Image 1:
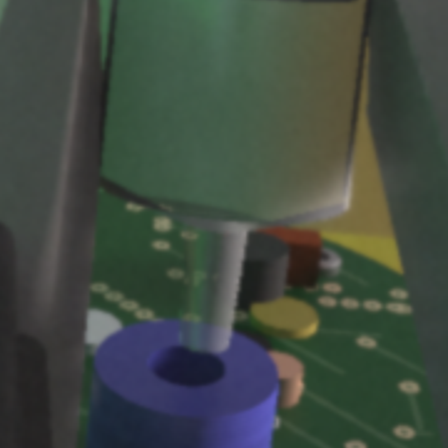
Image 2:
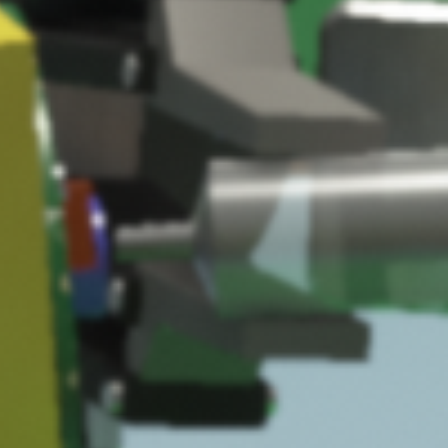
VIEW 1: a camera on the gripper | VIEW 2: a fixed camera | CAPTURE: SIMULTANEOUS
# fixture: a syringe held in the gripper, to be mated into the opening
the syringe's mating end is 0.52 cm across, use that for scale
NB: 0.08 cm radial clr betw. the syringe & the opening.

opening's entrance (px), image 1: (186, 365)
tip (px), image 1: (203, 344)
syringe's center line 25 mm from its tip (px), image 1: (235, 53)
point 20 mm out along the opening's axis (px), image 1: (212, 150)
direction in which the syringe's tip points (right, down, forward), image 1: [-0.11, 0.99, 0.09]
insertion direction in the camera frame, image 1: [-0.11, 0.96, 0.27]
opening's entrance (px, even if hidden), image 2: (98, 256)
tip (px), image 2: (117, 245)
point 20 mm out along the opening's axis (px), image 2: (242, 245)
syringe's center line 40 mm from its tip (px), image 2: (409, 231)
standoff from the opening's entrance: 0.0029 m
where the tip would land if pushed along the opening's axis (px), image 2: (96, 246)
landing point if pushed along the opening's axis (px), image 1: (199, 374)
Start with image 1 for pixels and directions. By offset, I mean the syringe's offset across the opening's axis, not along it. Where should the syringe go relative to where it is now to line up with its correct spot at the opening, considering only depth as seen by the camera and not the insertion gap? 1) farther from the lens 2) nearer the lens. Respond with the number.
1
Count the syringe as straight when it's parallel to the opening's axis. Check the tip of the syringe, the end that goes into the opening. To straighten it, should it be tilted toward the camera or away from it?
Away from it
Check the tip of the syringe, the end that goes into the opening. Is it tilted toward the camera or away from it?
Toward the camera
